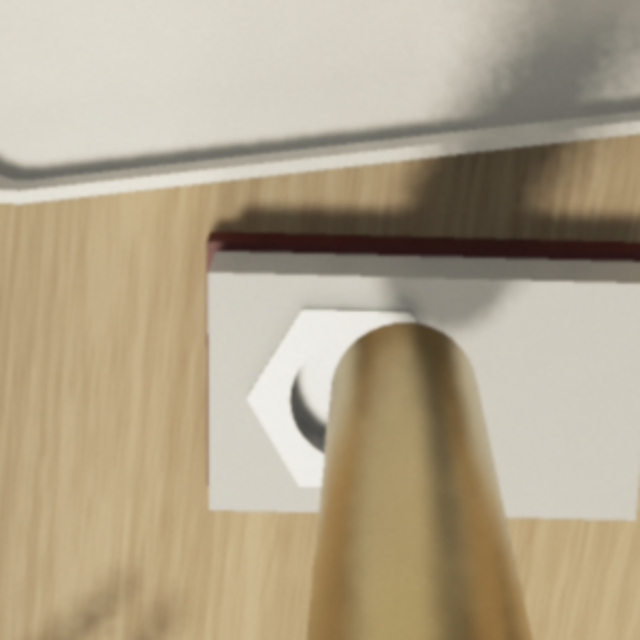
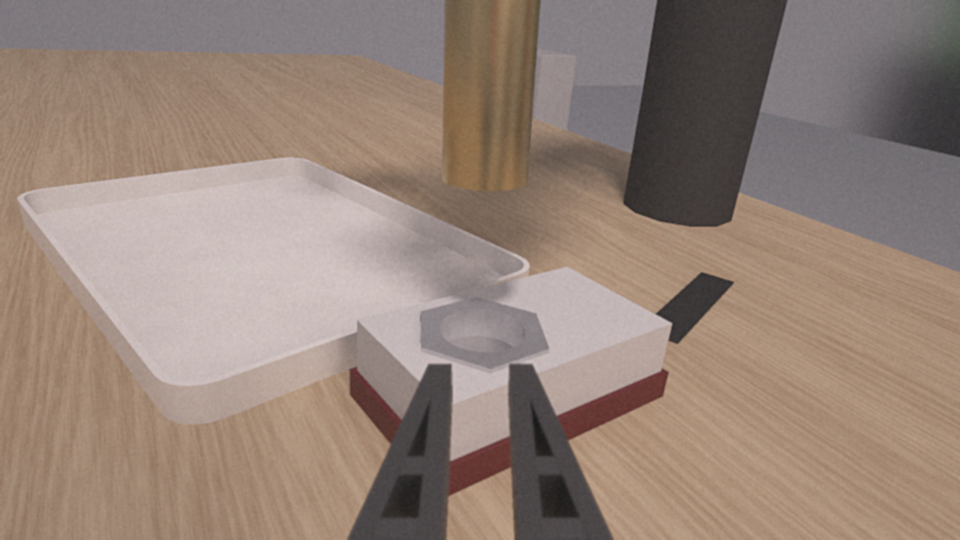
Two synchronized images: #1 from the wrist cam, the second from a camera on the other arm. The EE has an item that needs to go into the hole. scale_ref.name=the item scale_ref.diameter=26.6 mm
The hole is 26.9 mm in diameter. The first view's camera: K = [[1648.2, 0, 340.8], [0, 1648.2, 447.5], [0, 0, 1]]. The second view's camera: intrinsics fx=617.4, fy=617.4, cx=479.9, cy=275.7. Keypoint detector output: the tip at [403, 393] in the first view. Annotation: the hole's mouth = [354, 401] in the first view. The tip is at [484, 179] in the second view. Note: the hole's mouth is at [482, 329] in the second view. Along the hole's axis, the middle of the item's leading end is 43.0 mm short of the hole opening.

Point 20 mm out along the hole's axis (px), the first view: [354, 433]
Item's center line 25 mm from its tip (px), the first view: [406, 435]
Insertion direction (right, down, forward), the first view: [0.00, -0.34, 0.94]
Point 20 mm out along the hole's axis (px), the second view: [487, 271]
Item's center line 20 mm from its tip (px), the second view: [487, 113]
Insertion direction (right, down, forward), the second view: [-0.07, 0.90, 0.42]
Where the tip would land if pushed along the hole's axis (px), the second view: [475, 302]
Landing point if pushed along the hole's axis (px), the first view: [397, 328]

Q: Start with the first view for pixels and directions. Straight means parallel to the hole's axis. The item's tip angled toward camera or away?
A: away

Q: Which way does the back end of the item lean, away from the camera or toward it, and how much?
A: Toward the camera, 2 degrees.

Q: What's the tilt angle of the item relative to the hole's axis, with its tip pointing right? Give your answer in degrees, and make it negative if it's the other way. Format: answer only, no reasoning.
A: 1

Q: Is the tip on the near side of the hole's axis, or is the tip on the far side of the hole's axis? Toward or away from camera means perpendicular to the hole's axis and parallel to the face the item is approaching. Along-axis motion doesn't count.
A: Near side

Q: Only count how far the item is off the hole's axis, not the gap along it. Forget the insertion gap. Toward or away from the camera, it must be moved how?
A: Away from the camera

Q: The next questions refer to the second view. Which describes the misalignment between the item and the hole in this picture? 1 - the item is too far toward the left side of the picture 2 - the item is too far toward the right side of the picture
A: 1

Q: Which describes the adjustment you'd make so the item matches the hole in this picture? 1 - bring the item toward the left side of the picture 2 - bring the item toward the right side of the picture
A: 2
